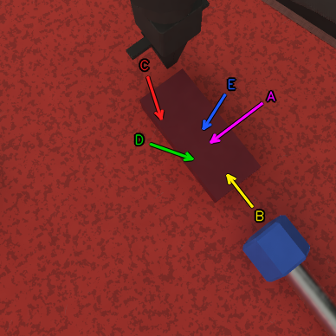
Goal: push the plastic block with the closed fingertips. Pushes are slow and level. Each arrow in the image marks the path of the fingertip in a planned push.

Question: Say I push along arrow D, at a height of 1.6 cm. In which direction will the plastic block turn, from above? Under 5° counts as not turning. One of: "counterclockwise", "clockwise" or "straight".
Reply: counterclockwise
